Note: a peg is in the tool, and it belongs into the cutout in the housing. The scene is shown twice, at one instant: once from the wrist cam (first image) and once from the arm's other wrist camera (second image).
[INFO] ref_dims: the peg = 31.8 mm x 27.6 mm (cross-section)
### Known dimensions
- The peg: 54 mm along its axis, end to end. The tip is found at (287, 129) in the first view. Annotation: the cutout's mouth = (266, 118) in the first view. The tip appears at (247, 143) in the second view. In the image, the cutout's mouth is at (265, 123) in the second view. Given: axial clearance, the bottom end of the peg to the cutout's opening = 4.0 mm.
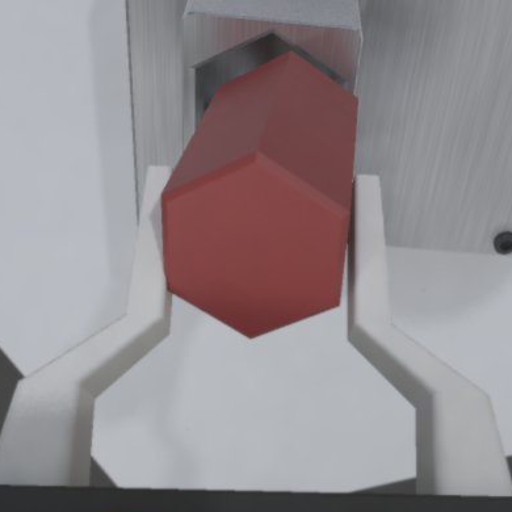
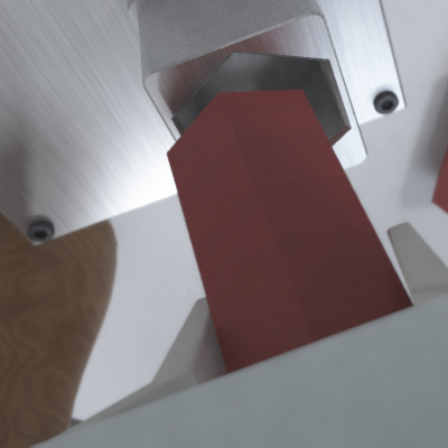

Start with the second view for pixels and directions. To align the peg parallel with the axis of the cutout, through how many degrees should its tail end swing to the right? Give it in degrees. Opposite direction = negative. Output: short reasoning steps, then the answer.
Tip at (247, 143)
30 mm back along its center line: (296, 265)
If it were straight, that would be at (275, 261)
The difference has a component of 18.6 px to the right
At about 6.17 px/mm, that's 18.6 / 6.17 = 3.0 mm
Its tail end leans asin(3.0 / 30) = 6° that way, so its tip points to the left
Answer: -6

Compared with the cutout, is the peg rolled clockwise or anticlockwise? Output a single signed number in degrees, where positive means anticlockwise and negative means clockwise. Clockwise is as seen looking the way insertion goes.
2

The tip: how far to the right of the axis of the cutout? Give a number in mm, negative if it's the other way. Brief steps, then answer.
Tip at (247, 143), cutout at (265, 123)
Gap along the axis ≈ 4.0 mm
Pushed straight in, it lands at (244, 130)
Its miss has a component of 22.0 px to the left
Scale that way ≈ 5.07 px/mm
Offset = 22.0 / 5.07 = 4.3 mm
Answer: -4.3

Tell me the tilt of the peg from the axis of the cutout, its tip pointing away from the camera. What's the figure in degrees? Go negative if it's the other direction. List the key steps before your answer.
Tip at (247, 143)
30 mm back along its center line: (296, 265)
If it were straight, that would be at (275, 261)
The difference has a component of 11.5 px further from the camera
At about 3.91 px/mm, that's 11.5 / 3.91 = 2.9 mm
Its tail end leans asin(2.9 / 30) = 6° that way, so its tip points nearer to the camera
Answer: -6
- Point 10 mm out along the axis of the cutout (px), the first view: (264, 140)
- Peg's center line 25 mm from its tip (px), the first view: (273, 178)
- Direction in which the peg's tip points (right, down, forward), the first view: [0.08, -0.58, 0.81]
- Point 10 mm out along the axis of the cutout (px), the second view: (274, 156)
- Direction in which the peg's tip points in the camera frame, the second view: [-0.34, -0.68, 0.65]
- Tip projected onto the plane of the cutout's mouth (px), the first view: (287, 120)

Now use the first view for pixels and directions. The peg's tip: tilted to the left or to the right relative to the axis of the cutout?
Right

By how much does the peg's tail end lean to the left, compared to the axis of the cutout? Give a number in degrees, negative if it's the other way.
5
